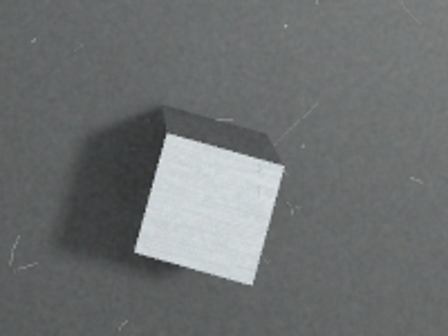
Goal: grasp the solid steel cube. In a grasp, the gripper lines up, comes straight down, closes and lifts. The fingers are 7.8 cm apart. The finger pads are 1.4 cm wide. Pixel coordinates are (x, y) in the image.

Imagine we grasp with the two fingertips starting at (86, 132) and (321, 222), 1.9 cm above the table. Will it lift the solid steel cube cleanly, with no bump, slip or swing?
Yes.
